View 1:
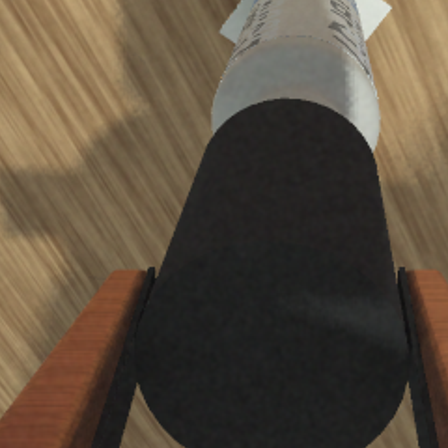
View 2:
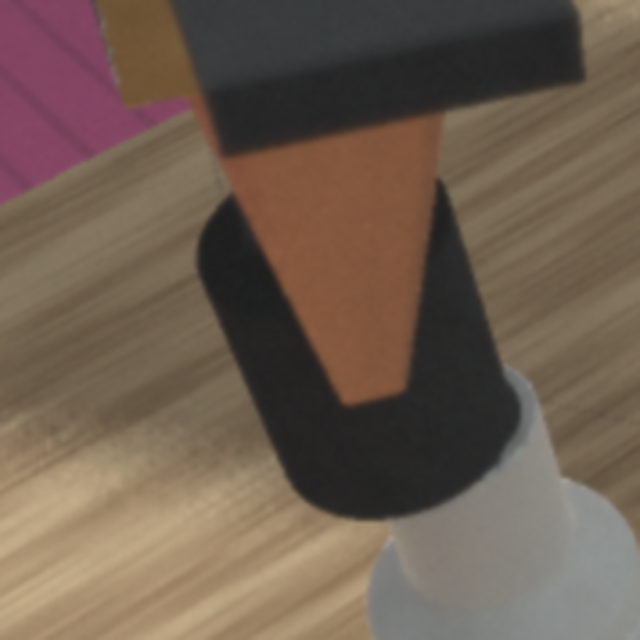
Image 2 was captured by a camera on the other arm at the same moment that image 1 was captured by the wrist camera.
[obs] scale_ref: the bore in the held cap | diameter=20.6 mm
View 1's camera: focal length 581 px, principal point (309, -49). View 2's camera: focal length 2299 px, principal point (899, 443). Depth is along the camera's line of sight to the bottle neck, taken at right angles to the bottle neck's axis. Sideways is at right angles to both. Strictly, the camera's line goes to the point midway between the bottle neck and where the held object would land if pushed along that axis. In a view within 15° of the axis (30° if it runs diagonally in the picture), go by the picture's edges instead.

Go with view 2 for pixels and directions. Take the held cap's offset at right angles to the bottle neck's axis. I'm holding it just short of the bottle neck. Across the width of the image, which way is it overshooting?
To the left.
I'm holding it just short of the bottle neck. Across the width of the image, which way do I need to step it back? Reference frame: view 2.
To the right.
